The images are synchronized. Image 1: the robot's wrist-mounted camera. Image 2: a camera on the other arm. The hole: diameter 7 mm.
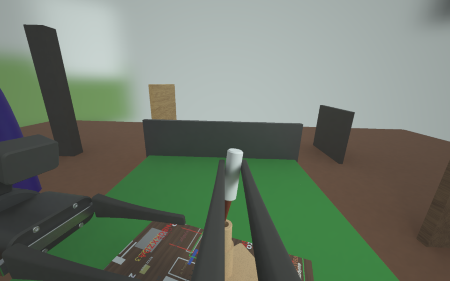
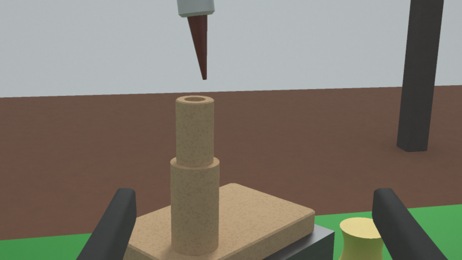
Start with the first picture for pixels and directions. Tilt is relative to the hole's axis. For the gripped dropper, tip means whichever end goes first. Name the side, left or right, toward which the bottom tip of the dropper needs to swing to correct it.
right
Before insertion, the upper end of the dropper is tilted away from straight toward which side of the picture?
Right
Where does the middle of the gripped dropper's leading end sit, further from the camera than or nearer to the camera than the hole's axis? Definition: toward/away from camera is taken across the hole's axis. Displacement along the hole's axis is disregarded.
Nearer
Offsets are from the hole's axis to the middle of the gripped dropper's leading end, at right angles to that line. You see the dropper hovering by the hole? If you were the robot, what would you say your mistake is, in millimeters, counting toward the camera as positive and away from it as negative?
+3.3 mm
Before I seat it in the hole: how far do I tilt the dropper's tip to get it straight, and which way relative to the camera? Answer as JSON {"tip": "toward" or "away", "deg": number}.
{"tip": "away", "deg": 6.1}
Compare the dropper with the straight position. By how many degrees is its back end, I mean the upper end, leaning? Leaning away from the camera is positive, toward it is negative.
+6.1°
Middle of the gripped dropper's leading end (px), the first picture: (224, 220)
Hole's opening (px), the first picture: (224, 224)
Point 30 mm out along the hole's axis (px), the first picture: (225, 193)
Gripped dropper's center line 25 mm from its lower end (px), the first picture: (229, 192)
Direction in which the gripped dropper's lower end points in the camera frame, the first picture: [-0.13, 0.97, 0.20]
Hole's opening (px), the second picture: (194, 99)
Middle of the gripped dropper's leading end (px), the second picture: (204, 79)
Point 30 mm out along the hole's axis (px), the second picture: (194, 4)
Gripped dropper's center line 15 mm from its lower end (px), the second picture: (199, 33)
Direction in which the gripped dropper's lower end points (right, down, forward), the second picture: [0.11, 0.98, 0.18]
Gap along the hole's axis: 6.3 mm
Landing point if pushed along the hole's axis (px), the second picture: (204, 98)
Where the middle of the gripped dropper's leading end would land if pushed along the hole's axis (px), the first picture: (224, 227)
